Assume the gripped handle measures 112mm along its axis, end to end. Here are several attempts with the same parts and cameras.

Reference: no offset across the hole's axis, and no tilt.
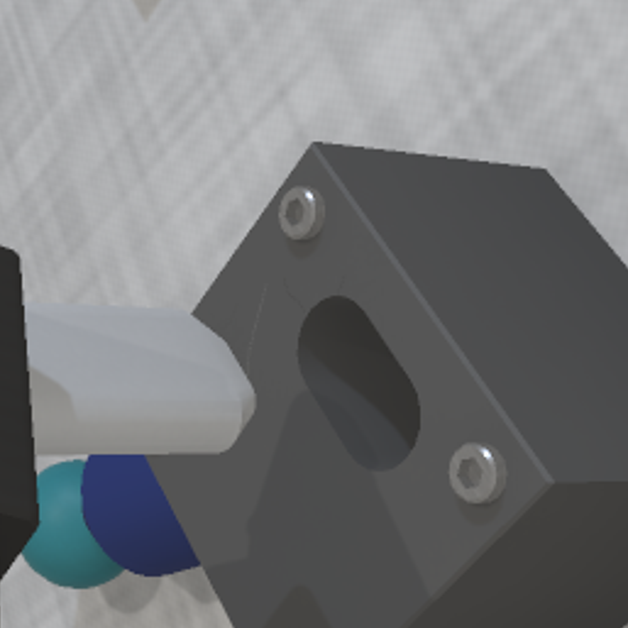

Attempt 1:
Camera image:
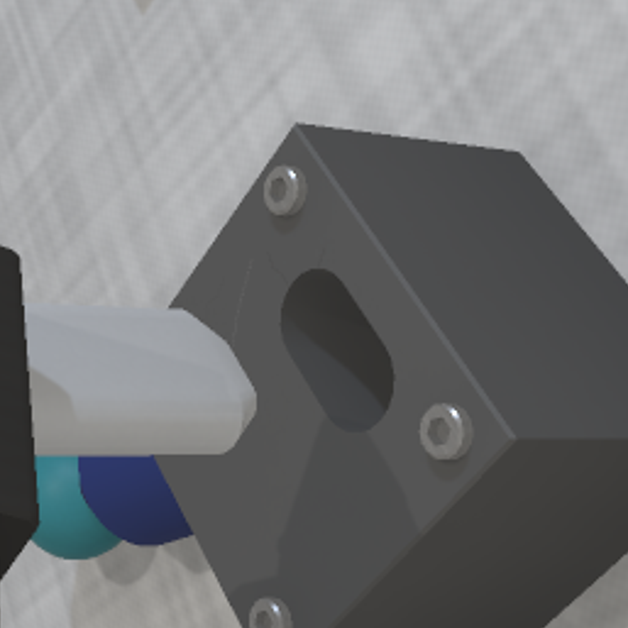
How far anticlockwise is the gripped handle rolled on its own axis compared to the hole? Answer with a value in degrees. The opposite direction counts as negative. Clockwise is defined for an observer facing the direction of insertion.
0

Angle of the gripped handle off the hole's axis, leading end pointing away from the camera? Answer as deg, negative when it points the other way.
0

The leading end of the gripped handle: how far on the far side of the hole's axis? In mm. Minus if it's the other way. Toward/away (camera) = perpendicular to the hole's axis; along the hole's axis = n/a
-8.5

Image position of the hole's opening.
(334, 349)

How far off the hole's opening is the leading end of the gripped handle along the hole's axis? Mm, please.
21.8 mm

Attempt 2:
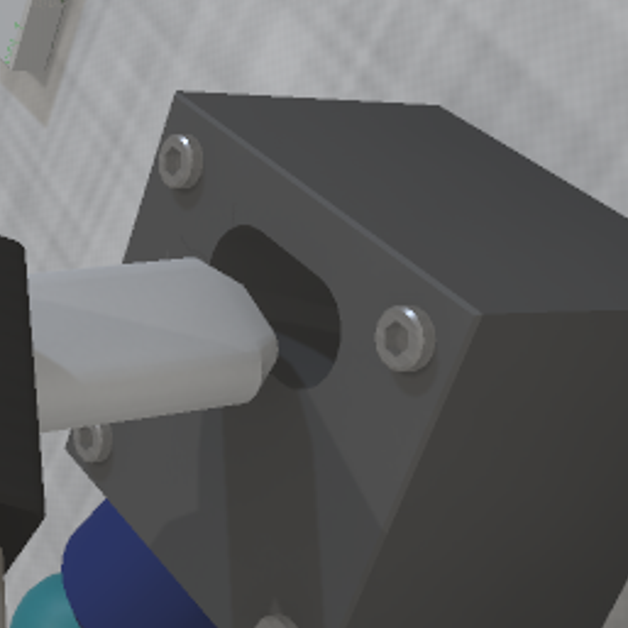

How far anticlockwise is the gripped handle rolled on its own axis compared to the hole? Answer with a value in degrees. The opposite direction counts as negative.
-18

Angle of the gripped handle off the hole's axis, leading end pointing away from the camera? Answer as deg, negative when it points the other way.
-3

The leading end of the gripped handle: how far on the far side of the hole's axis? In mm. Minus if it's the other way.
1.6

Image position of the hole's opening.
(270, 305)

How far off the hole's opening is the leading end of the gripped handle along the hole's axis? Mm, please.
1.1 mm

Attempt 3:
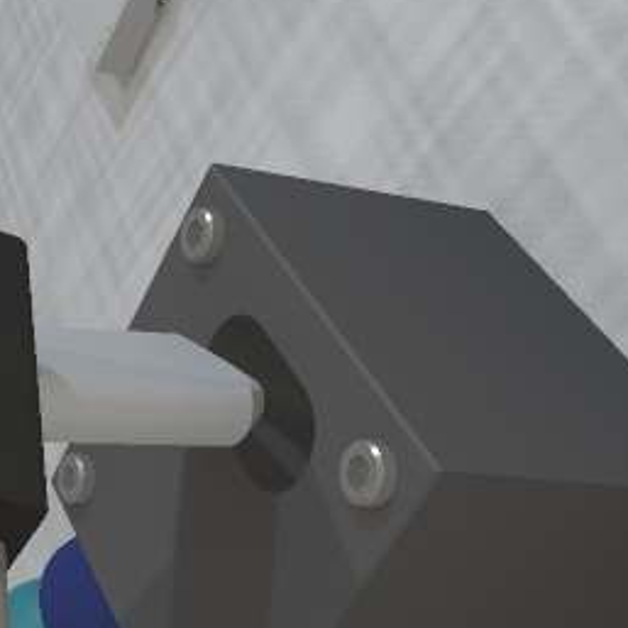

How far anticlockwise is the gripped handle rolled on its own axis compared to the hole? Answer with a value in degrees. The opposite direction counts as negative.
17

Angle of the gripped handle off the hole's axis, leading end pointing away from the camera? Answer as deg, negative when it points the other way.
4

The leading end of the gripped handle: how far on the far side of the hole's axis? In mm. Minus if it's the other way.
3.0

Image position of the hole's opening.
(255, 401)

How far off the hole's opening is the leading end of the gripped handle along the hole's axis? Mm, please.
0.6 mm

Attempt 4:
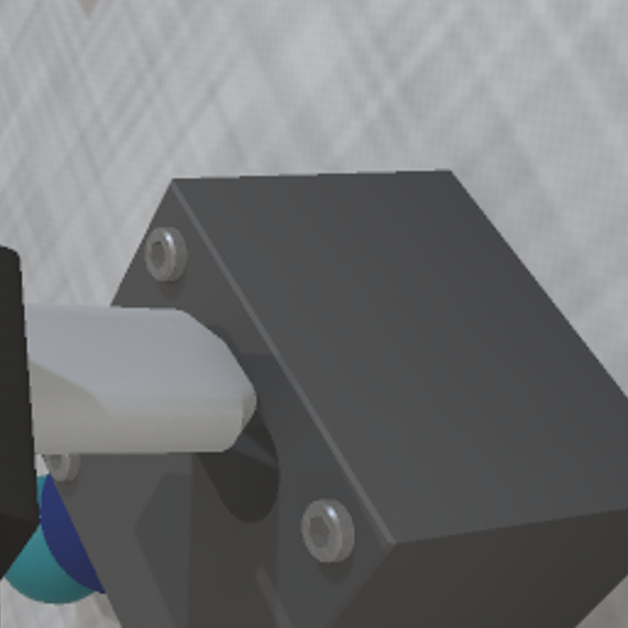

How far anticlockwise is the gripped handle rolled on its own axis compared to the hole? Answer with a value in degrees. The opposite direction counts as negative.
2

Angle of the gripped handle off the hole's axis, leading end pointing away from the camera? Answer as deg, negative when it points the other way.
6

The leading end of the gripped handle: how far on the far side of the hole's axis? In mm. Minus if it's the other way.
-3.3

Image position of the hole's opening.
(224, 430)

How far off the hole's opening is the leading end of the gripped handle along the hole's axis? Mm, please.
1.1 mm
